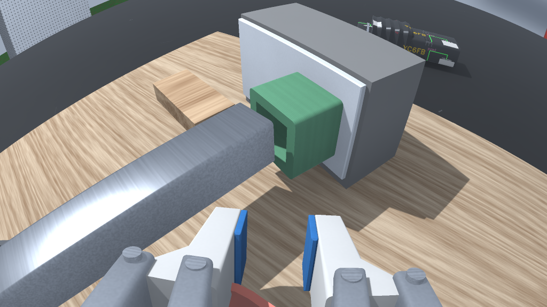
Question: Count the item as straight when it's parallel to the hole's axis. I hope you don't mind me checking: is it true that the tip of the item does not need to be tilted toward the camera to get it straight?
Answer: No
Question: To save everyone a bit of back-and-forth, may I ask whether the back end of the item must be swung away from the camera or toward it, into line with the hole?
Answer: Away
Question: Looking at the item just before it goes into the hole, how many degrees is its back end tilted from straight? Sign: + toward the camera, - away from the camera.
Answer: +6°
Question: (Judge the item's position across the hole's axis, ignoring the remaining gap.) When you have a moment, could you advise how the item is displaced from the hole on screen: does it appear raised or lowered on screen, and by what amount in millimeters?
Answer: Raised, 3.1 mm
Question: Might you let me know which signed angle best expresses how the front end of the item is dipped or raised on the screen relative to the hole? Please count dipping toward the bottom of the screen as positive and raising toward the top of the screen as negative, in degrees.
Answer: -6°
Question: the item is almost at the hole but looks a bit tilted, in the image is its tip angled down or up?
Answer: its tip is angled up.
